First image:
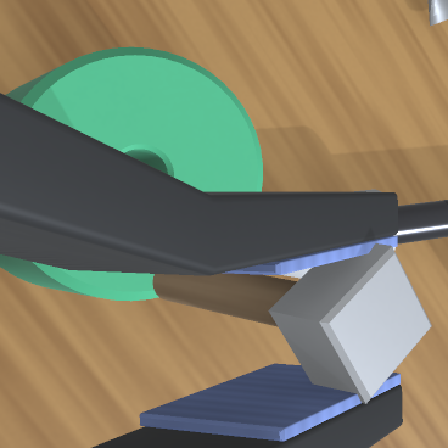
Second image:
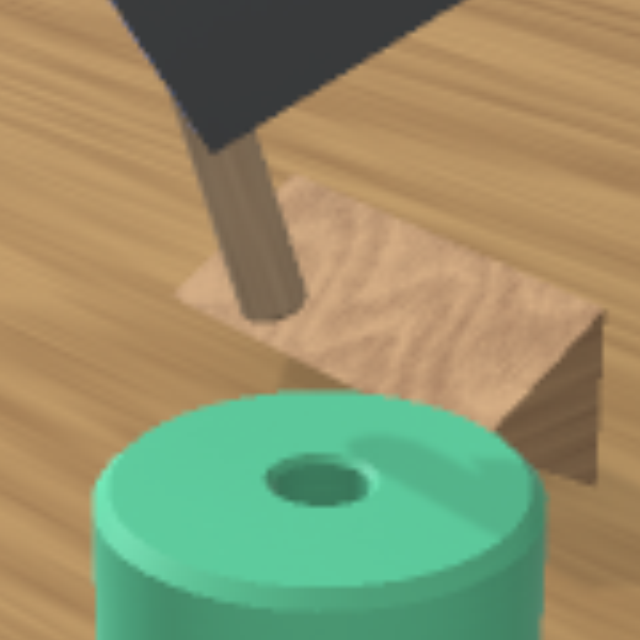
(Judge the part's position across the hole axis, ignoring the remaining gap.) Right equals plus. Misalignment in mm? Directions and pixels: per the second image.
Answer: -3 mm

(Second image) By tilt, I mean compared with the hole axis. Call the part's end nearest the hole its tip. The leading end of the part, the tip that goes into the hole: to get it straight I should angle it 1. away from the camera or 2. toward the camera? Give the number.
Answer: 1

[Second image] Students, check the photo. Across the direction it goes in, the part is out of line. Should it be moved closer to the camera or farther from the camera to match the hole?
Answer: Closer

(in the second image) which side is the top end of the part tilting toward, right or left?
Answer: left

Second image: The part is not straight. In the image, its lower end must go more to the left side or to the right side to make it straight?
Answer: left
